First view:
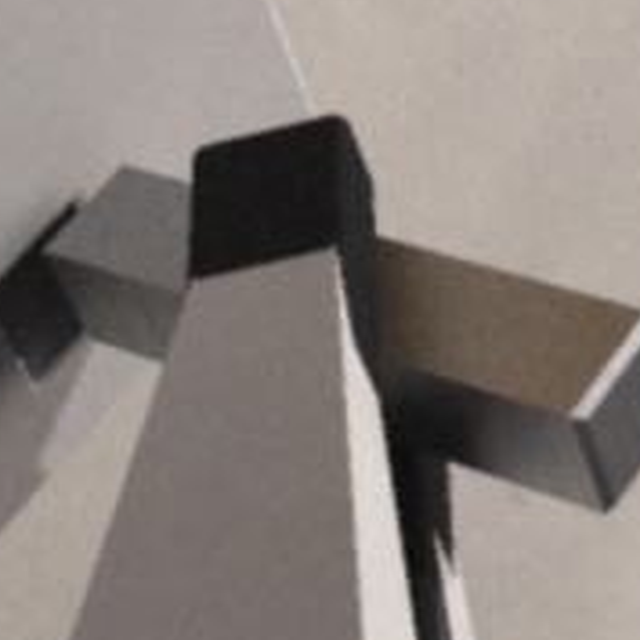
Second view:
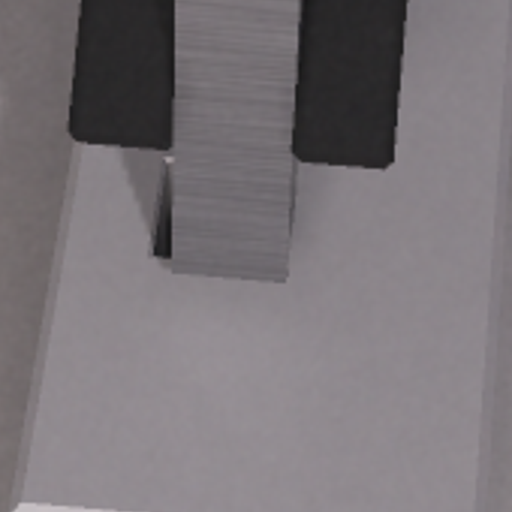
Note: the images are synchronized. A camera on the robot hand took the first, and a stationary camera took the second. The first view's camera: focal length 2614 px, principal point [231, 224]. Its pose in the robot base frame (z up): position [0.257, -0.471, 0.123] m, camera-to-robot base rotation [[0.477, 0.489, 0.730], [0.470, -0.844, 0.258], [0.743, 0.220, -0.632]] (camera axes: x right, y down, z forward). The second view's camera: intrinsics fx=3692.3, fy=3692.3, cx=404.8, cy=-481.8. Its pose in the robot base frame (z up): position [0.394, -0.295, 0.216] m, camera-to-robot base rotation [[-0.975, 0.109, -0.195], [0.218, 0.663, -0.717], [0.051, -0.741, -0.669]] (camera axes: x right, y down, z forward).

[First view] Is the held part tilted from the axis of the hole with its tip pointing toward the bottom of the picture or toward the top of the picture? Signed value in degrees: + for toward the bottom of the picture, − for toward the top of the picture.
0
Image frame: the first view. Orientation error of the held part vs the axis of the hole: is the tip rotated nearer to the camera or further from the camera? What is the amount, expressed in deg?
0°
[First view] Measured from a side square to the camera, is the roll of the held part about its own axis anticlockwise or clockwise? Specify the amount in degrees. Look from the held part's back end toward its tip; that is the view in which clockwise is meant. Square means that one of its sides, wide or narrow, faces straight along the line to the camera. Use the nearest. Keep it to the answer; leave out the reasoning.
34° clockwise
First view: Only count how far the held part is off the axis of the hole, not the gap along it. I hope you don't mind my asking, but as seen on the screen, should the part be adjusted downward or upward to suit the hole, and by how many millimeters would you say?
Downward, 3.4 mm
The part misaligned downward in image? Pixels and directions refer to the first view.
No
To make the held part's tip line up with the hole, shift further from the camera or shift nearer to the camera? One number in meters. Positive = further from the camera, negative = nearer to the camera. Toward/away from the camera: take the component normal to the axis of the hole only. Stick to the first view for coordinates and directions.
-0.0006
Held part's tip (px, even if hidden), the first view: [100, 250]
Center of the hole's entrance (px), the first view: [54, 296]
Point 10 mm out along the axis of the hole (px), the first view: [181, 340]
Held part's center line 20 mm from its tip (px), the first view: [372, 334]
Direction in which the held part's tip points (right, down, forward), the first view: [-0.75, -0.22, 0.63]
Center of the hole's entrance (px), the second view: [217, 211]
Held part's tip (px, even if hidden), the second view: [234, 236]
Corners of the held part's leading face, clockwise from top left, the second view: [191, 192], [287, 201], [278, 280], [180, 272]
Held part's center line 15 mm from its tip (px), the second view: [239, 88]
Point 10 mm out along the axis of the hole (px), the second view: [220, 113]
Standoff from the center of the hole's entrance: 0.0017 m
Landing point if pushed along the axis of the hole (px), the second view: [234, 252]
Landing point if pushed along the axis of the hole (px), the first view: [79, 243]
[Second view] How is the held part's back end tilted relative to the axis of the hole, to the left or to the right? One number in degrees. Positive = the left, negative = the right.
0
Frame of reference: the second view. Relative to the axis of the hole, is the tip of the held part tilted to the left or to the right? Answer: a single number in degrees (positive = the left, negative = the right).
0
